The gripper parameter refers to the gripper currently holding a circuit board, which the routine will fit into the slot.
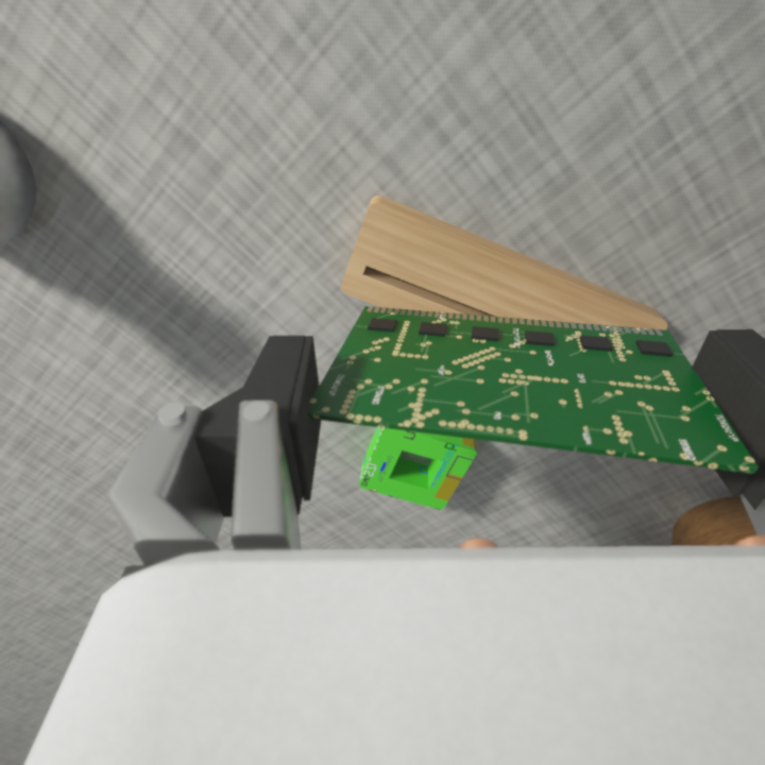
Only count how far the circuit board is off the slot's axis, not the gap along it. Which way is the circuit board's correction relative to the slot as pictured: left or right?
Left
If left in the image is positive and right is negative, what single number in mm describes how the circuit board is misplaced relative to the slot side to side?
-4.3 mm
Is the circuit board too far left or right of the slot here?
right
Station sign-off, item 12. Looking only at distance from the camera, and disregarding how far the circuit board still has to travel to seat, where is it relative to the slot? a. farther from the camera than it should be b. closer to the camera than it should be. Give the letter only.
b
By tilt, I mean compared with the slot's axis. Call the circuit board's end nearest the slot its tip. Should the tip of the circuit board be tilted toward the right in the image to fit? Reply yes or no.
no
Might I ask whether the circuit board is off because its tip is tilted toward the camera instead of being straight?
No
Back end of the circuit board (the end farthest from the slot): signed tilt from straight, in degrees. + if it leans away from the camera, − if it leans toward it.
-5.6°
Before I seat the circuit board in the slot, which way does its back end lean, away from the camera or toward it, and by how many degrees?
Toward the camera, by 5.6 degrees.
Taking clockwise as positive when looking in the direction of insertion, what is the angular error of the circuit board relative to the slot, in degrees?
-21.4°
